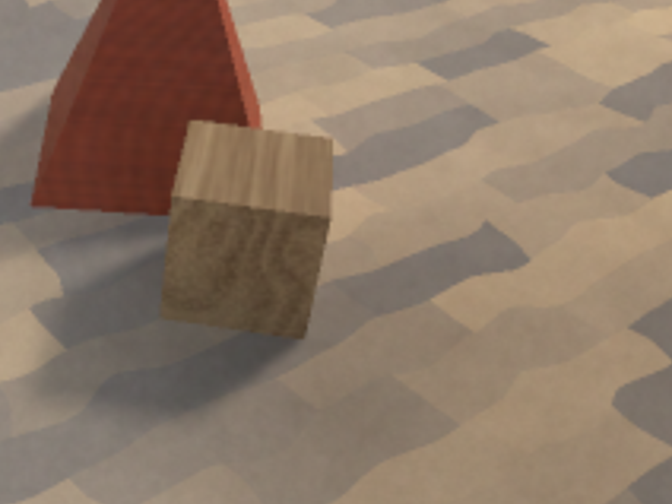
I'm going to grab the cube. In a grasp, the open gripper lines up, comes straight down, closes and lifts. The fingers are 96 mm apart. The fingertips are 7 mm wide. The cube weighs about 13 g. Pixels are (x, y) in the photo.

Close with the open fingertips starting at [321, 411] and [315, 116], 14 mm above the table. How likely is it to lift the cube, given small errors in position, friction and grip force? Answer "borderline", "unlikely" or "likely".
likely
